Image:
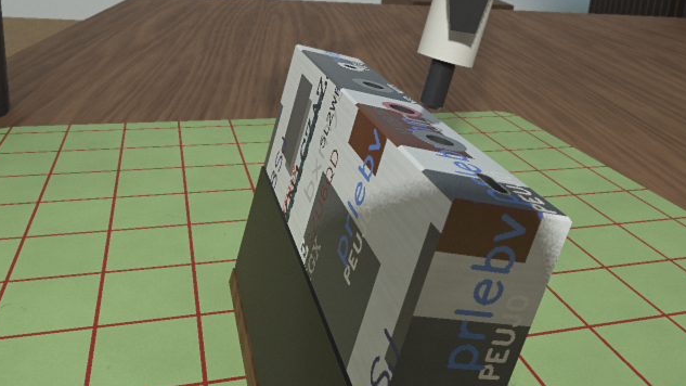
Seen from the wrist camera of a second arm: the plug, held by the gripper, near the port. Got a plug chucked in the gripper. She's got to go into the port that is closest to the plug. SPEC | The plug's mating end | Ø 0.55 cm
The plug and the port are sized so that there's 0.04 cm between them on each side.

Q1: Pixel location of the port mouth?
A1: (439, 140)
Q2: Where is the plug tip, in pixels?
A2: (430, 107)
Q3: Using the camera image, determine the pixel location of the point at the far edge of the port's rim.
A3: (440, 137)
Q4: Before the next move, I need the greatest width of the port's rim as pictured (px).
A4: 29
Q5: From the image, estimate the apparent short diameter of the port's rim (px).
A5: 6
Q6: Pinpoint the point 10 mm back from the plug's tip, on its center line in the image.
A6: (443, 63)
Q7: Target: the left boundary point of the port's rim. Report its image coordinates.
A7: (425, 135)
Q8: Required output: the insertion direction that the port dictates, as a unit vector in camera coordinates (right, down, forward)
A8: [-0.27, 0.94, 0.22]
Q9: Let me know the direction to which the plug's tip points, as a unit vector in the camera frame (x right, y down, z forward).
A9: [-0.26, 0.95, 0.18]
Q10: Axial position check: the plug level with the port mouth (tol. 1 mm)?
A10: No
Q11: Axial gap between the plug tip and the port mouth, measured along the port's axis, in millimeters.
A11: 6 mm
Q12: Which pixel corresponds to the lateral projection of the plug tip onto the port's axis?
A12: (447, 116)
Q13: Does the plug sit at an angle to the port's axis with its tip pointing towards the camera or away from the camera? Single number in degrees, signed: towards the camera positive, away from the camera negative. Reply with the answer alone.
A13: 2
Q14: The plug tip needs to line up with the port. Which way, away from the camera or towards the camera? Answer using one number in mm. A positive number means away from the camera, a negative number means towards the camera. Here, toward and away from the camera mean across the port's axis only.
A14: -4
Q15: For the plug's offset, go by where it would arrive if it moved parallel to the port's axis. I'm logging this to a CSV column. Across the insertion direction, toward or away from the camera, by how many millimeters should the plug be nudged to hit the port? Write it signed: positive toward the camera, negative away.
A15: 4
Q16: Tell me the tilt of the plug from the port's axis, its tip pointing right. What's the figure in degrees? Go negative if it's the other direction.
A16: 1
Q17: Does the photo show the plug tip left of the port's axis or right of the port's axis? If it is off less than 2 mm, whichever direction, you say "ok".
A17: Left
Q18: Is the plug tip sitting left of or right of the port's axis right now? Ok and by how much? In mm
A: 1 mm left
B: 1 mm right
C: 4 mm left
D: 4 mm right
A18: C
